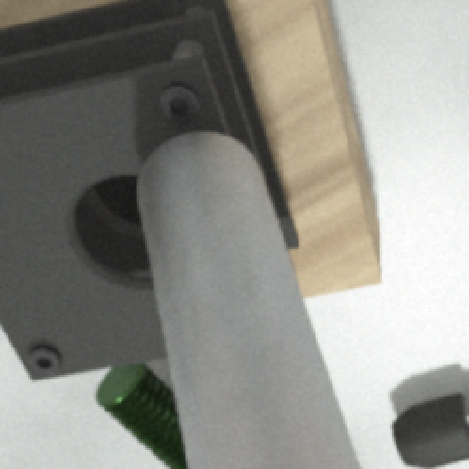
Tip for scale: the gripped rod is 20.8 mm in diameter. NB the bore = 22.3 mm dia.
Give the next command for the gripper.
Swing the gripped rod's rear end 12.8 degrees left and 4.2 degrees away from the camera, pivoting on its tip. Shift the gripped rod 9.2 mm left and 15.5 mm away from the camera. Then guide it straight in.
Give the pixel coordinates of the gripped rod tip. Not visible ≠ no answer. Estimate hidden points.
(200, 189)
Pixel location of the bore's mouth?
(135, 234)
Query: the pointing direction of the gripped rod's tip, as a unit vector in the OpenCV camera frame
[-0.22, -0.71, 0.67]
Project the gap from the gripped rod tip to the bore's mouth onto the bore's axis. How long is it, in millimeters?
5.1 mm
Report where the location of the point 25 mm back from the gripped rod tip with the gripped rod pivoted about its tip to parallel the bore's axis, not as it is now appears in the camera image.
(184, 280)
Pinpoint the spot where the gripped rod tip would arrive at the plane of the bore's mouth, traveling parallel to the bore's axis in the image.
(203, 173)
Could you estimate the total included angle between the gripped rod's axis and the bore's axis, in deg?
13.5
